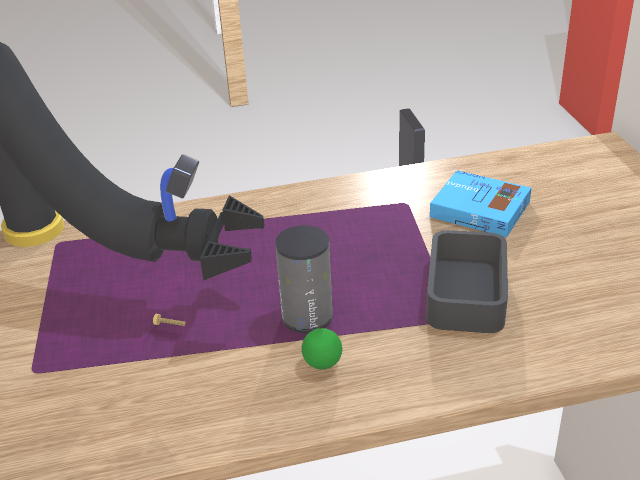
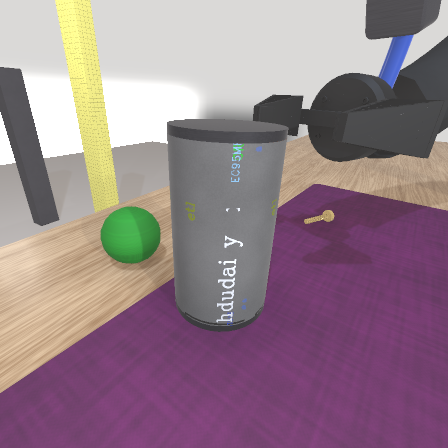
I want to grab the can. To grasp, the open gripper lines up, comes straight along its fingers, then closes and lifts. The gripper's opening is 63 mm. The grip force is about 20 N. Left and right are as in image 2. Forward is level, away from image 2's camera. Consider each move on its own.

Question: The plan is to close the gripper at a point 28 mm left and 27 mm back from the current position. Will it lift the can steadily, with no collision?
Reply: No.

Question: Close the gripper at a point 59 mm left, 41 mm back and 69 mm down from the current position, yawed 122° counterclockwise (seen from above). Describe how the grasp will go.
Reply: A finger hits the ball on the way in.
